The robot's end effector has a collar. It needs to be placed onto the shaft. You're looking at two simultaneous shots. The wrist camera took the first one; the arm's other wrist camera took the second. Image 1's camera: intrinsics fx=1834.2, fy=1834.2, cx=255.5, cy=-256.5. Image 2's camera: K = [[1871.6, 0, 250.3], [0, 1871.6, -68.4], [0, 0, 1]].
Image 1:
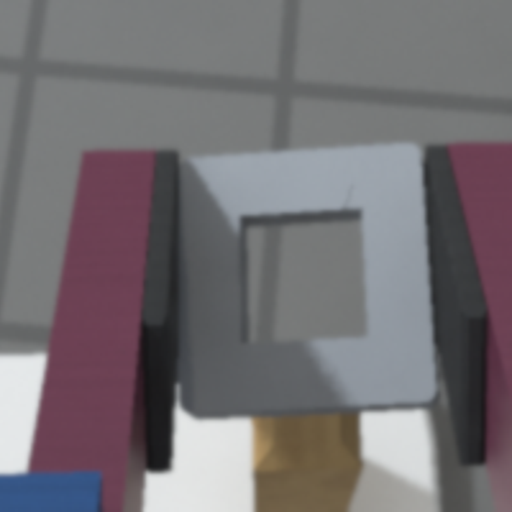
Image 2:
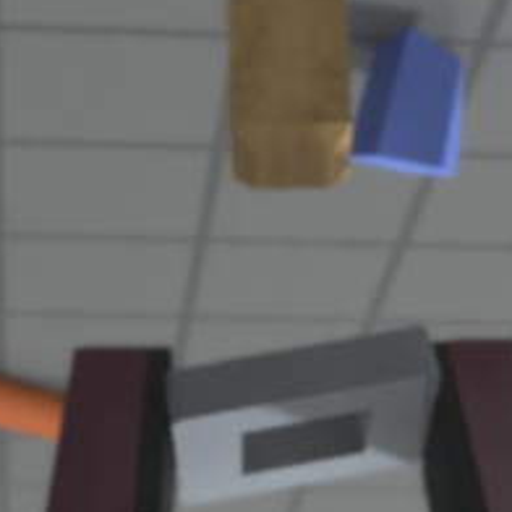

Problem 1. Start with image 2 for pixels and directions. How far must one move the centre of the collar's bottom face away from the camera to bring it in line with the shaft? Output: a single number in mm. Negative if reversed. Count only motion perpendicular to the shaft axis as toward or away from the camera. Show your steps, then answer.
Leading end at [295, 394], shaft at [291, 172]
Gap along the axis ≈ 16.8 mm
Pushed straight on, it lands at [288, 210]
Its miss has a component of 37.2 px away from the camera
Scale that way ≈ 5.02 px/mm
Offset = 37.2 / 5.02 = 7.4 mm
Final answer: -7.4

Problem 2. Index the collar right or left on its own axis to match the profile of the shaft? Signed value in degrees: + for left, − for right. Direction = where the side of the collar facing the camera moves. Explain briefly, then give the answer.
Across its leading end, its midline runs from [169, 417] to [419, 371]
Matched to the shaft, that would run from [169, 417] to [419, 371]
So it's rolled about 0°
Final answer: 0

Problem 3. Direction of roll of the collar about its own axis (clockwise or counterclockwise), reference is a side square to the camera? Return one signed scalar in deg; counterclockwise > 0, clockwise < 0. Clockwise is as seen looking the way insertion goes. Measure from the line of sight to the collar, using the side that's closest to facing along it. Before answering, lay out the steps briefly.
Across its leading end, its midline runs from [169, 417] to [419, 371]
Square to the camera, that would run from [169, 420] to [419, 367]
So it's rolled about 5° clockwise
Final answer: -5

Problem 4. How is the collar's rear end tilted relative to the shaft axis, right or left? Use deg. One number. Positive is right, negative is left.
9
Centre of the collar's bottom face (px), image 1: [309, 285]
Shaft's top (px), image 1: [306, 407]
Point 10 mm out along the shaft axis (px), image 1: [308, 388]
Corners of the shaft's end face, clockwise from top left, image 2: [254, 157], [328, 155], [326, 187], [255, 189]
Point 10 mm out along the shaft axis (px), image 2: [295, 282]
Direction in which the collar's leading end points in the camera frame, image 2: [-0.18, -0.81, 0.55]
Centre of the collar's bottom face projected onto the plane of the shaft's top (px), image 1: [305, 325]
